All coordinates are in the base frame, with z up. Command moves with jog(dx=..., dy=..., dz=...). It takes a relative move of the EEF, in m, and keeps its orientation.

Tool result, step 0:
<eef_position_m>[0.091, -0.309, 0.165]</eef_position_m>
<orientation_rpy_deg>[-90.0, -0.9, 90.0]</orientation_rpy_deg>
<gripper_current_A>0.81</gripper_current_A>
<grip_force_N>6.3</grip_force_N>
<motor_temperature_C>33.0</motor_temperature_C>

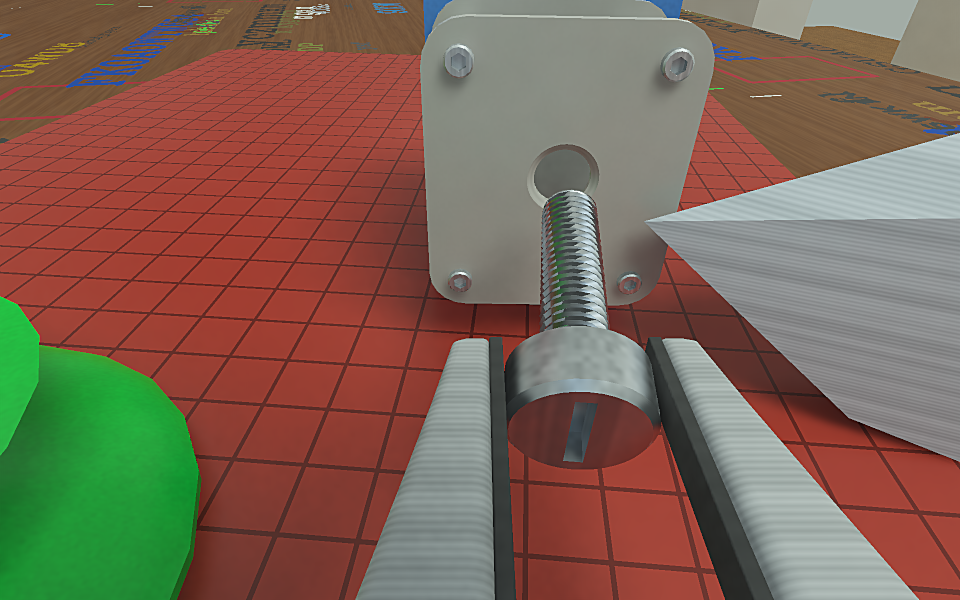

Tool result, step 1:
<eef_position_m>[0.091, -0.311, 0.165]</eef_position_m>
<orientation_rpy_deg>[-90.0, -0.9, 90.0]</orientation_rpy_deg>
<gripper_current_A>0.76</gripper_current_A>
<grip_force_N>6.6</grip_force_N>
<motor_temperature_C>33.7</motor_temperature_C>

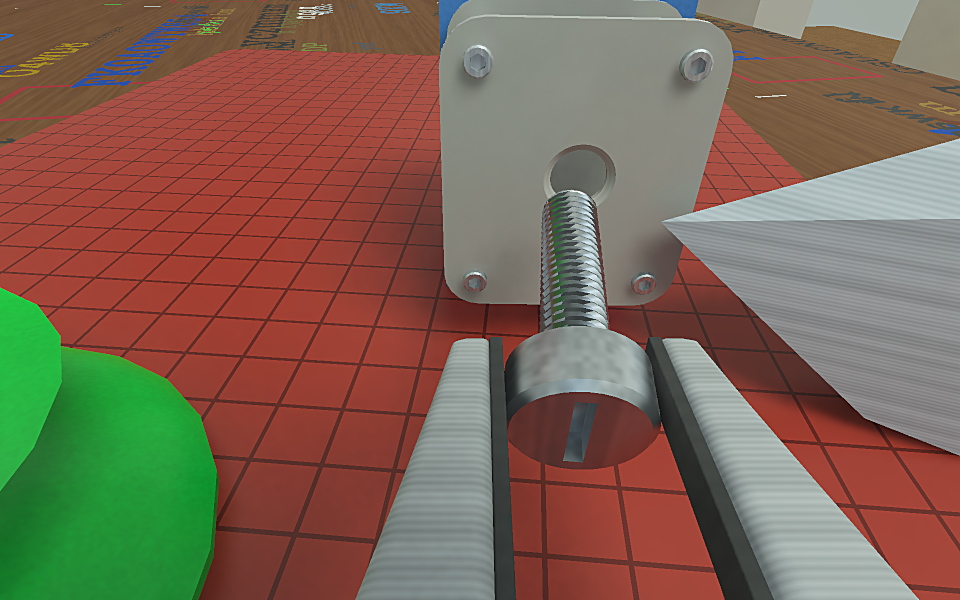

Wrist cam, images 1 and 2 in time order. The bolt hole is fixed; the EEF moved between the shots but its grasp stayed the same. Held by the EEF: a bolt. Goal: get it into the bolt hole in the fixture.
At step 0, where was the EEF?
[0.091, -0.309, 0.165]
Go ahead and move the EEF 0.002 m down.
jog(dx=0.000, dy=0.000, dz=-0.002)
